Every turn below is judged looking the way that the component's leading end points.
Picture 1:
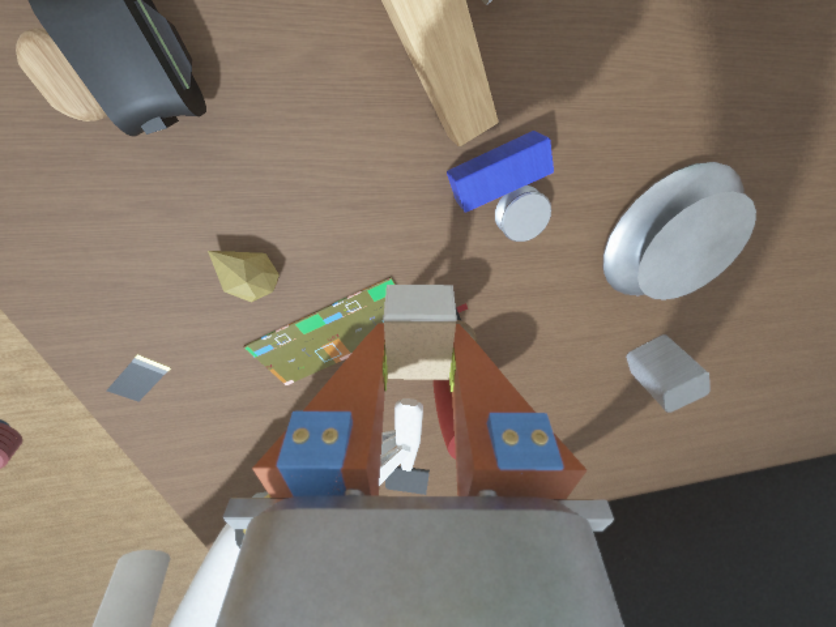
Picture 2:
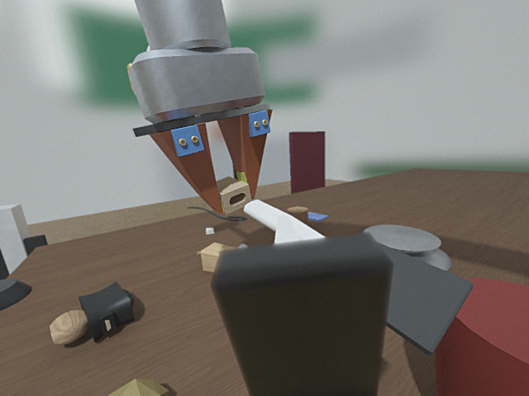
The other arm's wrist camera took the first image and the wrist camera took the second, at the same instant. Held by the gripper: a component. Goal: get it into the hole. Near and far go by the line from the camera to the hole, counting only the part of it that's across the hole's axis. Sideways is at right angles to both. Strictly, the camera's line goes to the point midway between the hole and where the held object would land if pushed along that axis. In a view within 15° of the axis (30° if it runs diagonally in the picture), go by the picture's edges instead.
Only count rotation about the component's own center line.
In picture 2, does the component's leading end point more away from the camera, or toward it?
away
